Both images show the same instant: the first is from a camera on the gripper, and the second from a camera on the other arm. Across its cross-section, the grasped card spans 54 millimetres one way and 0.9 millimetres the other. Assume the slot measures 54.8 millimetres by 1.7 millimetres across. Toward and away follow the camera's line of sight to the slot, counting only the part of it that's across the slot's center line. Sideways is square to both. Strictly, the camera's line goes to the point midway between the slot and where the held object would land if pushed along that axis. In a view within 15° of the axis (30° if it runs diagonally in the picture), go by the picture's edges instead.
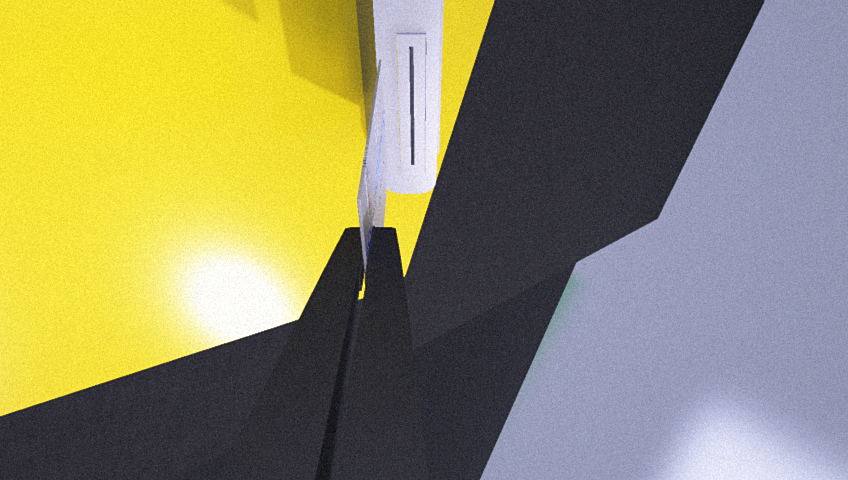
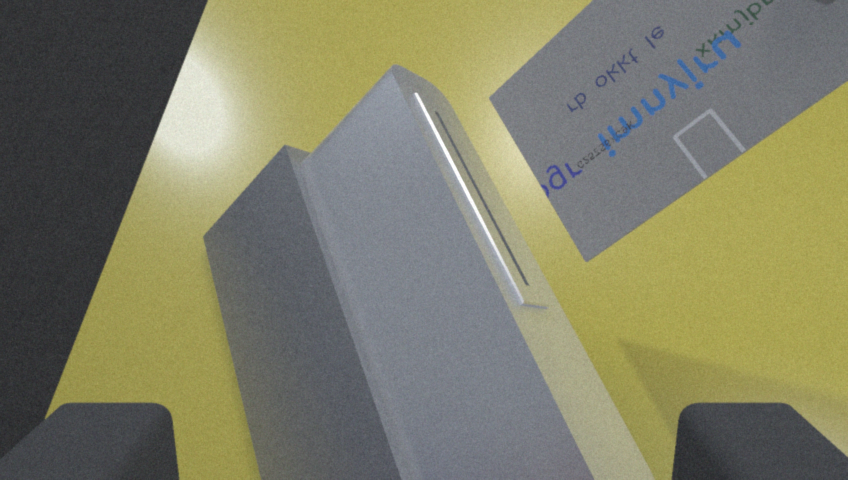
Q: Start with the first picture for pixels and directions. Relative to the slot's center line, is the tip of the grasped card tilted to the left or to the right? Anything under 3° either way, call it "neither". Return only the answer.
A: neither
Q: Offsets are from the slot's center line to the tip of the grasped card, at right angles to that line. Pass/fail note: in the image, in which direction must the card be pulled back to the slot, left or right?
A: Right
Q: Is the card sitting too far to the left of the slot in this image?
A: Yes
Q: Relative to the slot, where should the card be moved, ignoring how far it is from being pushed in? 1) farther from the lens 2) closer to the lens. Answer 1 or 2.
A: 2
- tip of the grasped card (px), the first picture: (383, 124)
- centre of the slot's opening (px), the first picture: (412, 110)
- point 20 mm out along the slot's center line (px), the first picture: (411, 134)
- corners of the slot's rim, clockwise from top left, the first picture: (409, 48), (413, 48), (414, 163), (410, 163)
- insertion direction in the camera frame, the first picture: [0.00, -0.66, 0.75]
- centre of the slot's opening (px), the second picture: (478, 191)
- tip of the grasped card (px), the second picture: (533, 173)
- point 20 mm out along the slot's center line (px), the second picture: (540, 137)
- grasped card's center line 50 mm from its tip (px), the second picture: (711, 27)
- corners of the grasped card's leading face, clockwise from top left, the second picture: (490, 101), (492, 102), (583, 257), (582, 257)
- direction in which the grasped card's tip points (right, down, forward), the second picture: [-0.68, 0.57, 0.46]
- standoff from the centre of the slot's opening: 10.5 mm
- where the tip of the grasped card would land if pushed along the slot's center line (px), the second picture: (502, 199)
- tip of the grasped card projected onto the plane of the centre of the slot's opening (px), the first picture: (385, 111)
